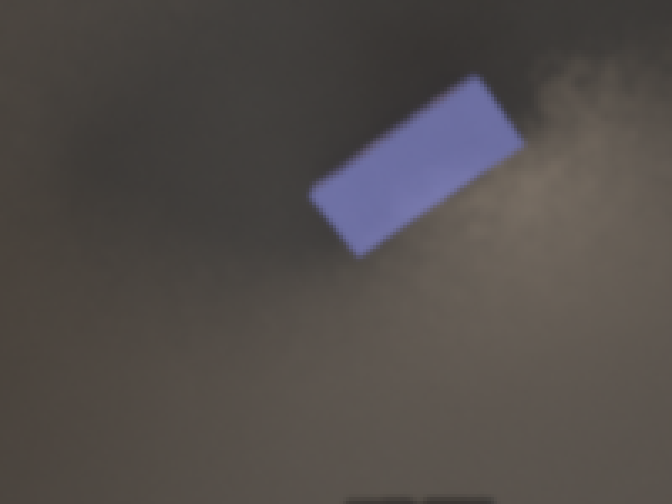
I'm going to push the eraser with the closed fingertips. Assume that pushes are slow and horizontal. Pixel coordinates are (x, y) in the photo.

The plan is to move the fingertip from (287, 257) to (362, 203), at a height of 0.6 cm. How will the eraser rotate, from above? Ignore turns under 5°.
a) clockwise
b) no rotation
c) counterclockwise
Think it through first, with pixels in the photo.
In the photo, it goes mostly right.
The center of mass is at (416, 164).
The push's line passes through the center of mass.
Pushing right, through the center of mass, slides it with almost no turn.
Answer: b
